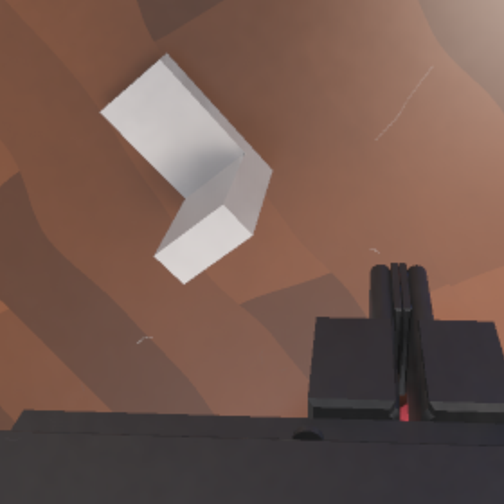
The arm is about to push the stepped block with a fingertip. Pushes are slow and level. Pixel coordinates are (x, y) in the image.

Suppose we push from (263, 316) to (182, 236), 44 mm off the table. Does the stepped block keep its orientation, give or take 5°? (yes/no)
no
